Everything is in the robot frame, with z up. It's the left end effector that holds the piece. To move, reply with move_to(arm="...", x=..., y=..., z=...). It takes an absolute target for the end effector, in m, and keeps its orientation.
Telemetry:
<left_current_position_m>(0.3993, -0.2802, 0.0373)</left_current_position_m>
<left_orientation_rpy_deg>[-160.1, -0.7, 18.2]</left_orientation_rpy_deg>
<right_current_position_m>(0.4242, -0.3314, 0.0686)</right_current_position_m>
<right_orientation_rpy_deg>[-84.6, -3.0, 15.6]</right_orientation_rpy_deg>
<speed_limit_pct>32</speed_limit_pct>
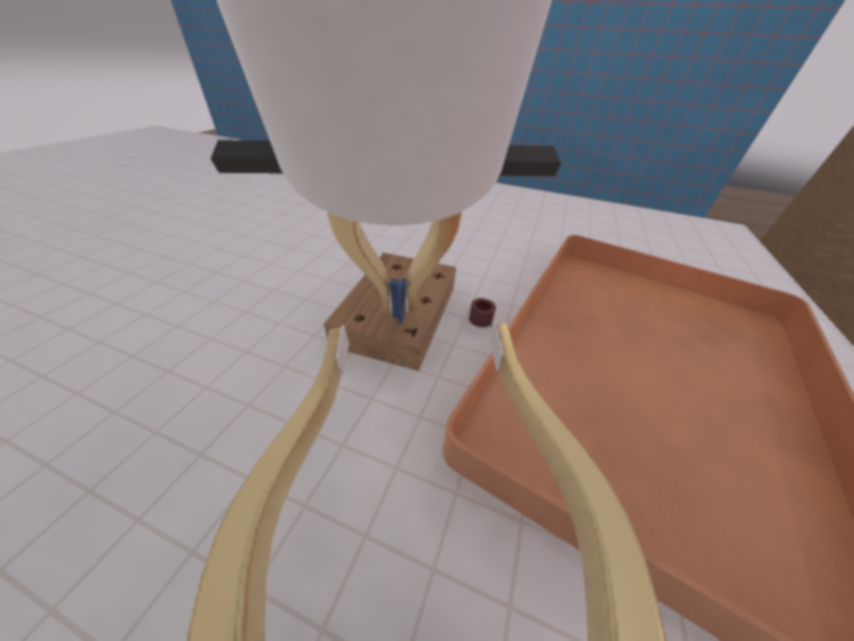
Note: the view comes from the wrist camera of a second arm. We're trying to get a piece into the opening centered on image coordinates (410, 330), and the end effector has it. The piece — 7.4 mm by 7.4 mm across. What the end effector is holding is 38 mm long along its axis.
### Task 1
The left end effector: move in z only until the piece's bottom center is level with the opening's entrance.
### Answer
move_to(arm="left", x=0.3993, y=-0.2802, z=0.0355)

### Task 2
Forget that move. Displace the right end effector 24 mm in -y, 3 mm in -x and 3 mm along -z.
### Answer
move_to(arm="right", x=0.4212, y=-0.3554, z=0.0656)
